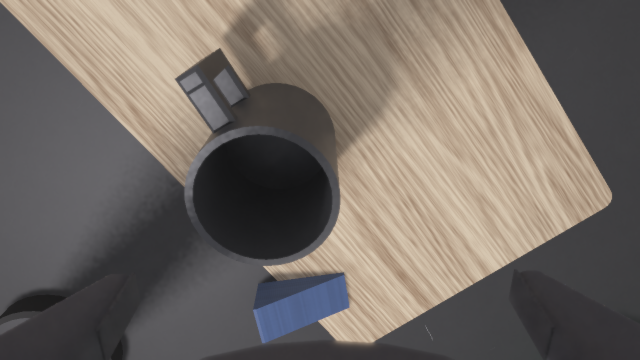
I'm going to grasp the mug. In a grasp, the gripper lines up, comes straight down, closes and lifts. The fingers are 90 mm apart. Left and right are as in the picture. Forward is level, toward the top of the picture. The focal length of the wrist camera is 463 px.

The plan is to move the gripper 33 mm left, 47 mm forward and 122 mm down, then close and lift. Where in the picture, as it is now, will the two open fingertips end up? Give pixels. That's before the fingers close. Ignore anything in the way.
(144, 27) and (349, 25)

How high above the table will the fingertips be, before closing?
48 mm

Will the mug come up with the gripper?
No.
